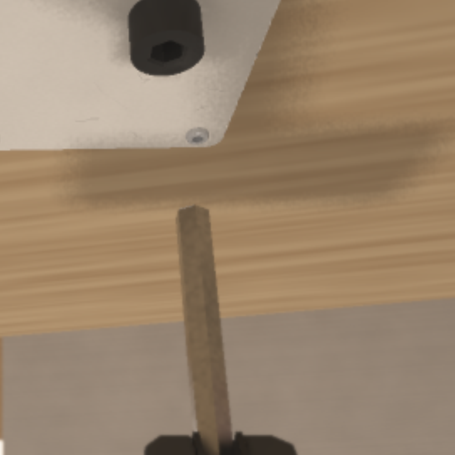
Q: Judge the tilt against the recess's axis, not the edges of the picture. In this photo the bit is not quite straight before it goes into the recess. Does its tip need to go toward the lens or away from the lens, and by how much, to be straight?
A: Toward the lens, 6°
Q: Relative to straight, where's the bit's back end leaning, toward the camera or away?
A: It's leaning toward the camera.
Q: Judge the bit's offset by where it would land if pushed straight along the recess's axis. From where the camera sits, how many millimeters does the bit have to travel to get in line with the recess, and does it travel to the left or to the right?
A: 2 mm, to the left
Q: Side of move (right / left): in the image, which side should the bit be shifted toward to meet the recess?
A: Left
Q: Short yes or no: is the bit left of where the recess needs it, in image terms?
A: No
